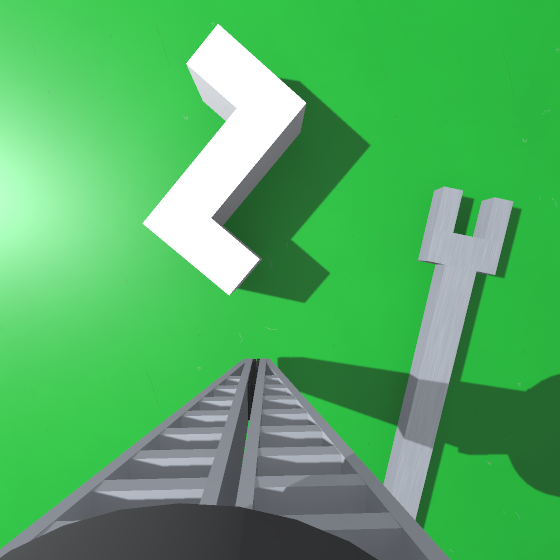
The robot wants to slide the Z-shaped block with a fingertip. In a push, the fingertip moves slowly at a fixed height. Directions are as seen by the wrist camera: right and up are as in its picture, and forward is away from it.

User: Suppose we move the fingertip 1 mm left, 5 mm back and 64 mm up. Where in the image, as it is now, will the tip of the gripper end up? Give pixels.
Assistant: (254, 249)

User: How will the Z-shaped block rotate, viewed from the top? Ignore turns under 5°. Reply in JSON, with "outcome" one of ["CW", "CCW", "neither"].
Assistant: {"outcome": "neither"}
